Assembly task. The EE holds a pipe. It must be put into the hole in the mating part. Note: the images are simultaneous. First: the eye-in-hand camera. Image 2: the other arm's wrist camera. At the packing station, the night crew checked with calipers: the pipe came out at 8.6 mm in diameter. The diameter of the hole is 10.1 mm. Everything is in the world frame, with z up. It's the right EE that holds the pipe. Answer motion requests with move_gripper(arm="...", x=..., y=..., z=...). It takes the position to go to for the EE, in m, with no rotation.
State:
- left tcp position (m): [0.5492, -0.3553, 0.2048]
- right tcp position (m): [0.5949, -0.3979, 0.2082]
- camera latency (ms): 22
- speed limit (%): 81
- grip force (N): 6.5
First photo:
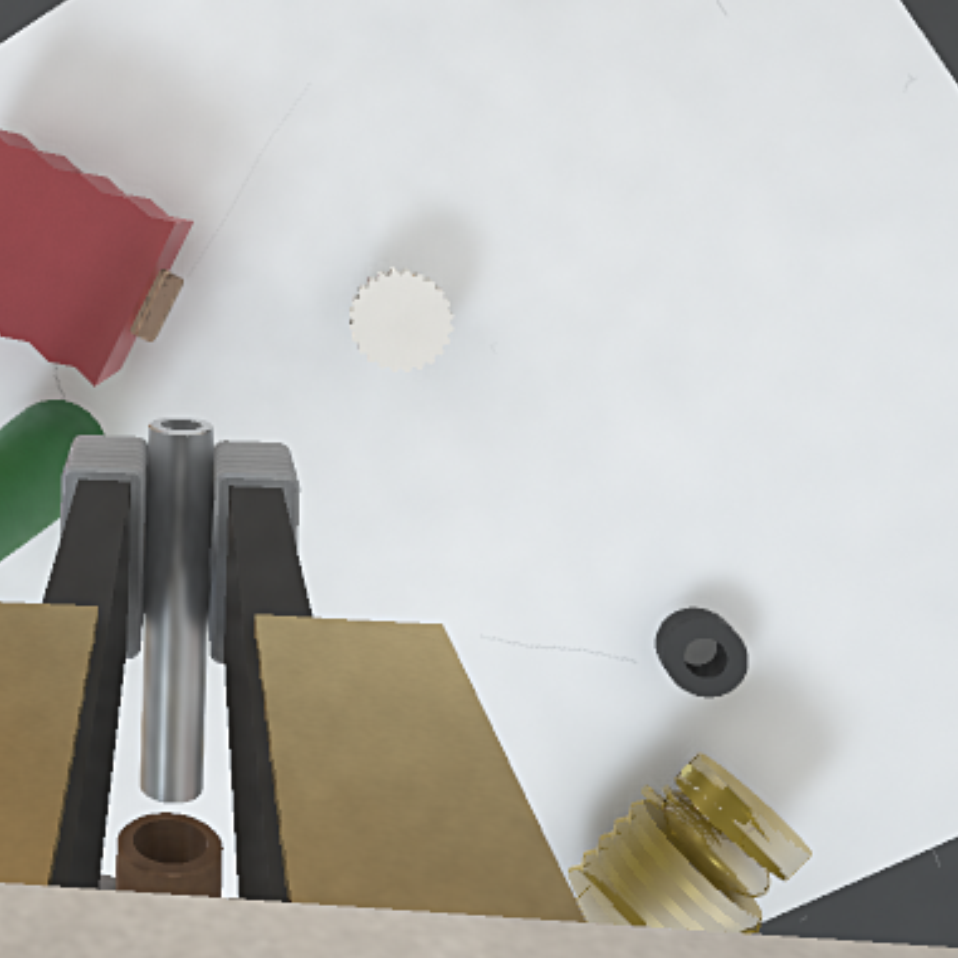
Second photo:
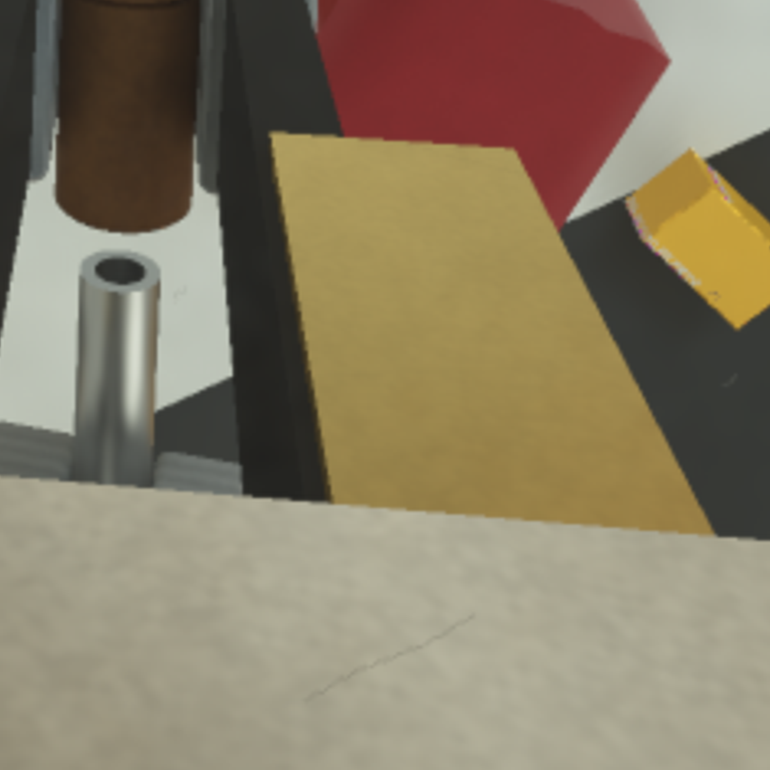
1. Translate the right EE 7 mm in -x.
move_gripper(arm="right", x=0.5879, y=-0.3979, z=0.2082)
